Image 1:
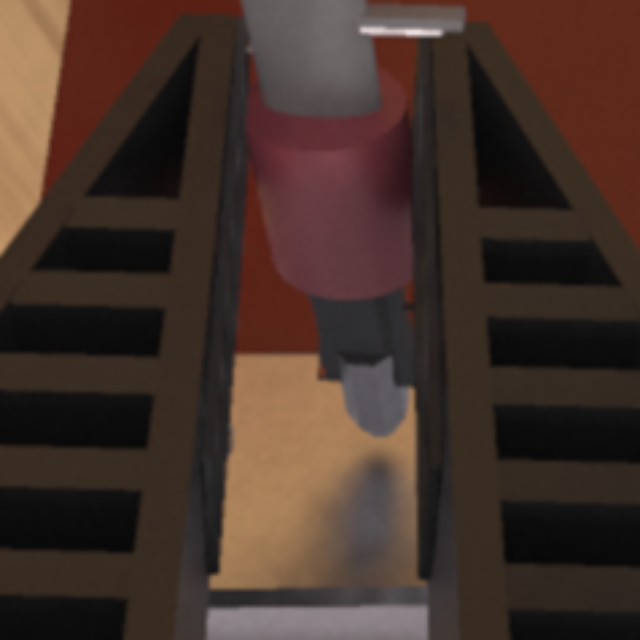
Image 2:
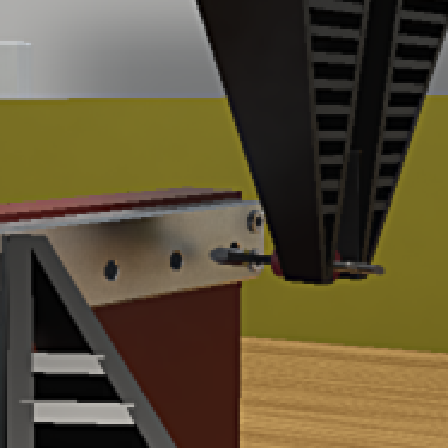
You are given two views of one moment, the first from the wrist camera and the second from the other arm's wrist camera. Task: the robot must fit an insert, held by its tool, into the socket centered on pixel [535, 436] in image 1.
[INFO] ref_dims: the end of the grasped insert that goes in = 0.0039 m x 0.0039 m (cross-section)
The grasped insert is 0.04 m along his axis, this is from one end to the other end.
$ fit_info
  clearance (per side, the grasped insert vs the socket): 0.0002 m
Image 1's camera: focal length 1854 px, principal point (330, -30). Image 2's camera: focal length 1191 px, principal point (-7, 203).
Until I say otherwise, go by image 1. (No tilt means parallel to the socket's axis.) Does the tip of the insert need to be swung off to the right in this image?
No.
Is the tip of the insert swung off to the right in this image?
Yes.
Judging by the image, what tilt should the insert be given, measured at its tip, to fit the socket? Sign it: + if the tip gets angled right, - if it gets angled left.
-6.7°
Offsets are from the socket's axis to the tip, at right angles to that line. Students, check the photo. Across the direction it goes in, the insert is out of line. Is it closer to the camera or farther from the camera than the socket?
Closer
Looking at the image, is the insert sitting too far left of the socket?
Yes
